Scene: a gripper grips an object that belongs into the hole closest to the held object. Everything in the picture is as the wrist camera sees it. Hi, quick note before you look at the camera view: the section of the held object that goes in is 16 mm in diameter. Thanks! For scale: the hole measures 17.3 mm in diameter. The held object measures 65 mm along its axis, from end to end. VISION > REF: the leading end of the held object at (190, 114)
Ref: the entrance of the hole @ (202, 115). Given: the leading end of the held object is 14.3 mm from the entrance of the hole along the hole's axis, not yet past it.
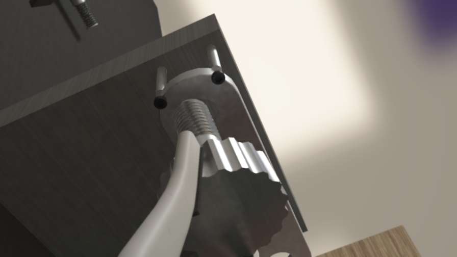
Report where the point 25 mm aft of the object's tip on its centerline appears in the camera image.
(202, 146)
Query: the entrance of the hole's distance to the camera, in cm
19.0 cm
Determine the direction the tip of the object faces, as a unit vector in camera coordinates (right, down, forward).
[-0.23, -0.51, 0.83]
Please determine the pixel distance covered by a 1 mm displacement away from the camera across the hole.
1.8
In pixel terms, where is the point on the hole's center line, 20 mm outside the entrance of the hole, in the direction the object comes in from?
(205, 138)
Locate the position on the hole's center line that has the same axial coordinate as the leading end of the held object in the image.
(204, 131)
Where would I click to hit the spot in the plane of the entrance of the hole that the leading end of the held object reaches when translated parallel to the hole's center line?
(189, 99)
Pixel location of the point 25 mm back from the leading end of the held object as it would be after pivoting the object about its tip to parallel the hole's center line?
(193, 147)
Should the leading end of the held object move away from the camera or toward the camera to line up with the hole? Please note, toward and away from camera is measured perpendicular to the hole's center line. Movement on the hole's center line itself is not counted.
away
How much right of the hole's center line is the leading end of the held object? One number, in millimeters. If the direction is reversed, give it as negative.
-5
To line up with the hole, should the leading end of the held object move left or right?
right
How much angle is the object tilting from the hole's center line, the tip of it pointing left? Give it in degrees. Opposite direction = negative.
7
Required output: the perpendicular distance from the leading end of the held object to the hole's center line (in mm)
10
